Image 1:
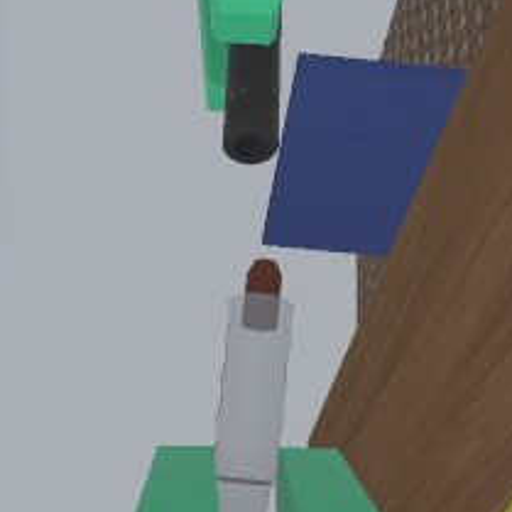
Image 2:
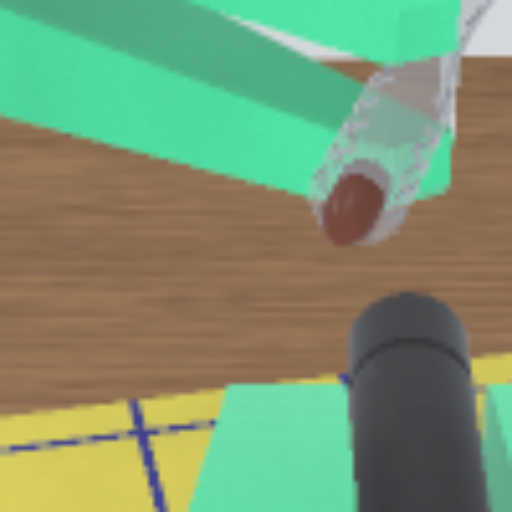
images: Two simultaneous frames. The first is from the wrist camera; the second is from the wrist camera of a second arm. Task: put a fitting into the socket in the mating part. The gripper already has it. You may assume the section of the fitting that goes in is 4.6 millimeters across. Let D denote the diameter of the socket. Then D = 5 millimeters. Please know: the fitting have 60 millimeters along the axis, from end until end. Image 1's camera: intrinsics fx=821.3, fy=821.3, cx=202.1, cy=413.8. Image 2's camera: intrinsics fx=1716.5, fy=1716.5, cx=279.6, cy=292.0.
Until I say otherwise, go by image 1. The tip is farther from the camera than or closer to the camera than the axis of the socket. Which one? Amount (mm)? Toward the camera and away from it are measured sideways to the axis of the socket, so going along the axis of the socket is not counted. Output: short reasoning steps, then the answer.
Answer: Image 1: tip at (265, 262), socket at (250, 147)
Image 2: tip at (341, 229), socket at (407, 342)
Let g be the gap along the axis, d the offset away from image 1's camera, and s the offset to the right in image 1
s ≈ 2.6 mm
In image 1 it looks 14.1 mm out along the axis: 0.75 g + 0.66 d - 0.01 s = 14.1
In image 2 it looks -4.6 mm across the axis (right is positive): 0.98 d - 0.18 s = -4.6
Solving: g = 22.5 mm, d = -4.2 mm
Answer: 4.2 mm closer

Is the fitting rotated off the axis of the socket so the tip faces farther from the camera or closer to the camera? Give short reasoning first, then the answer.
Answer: If it were straight, the fitting would be seen about 56° from end-on
It's seen about 70° from end-on
Its tail end leans 70 - 56 = 14° farther from the camera, so its tip points closer to the camera
Answer: Closer

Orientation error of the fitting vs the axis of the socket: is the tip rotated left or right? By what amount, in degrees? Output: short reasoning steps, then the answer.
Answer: Tip at (265, 262)
30 mm back along its center line: (242, 494)
If it were straight, that would be at (259, 483)
The difference has a component of 16.7 px left
At about 8.42 px/mm, that's 16.7 / 8.42 = 2.0 mm
Its tail end leans asin(2.0 / 30) = 4° that way, so its tip points right
Answer: 4° right

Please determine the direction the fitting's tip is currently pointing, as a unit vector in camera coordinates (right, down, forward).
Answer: [0.11, -0.98, 0.17]

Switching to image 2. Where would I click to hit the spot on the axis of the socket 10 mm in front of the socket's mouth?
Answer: (402, 276)

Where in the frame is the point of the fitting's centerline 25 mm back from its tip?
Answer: (406, 106)

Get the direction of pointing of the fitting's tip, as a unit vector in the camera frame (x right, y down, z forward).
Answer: [-0.27, 0.49, -0.83]

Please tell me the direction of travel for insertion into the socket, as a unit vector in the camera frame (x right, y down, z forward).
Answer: [-0.03, 0.46, -0.89]

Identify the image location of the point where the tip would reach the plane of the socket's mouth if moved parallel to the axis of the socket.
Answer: (342, 370)

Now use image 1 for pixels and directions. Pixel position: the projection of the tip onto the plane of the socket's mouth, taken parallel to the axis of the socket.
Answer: (269, 127)
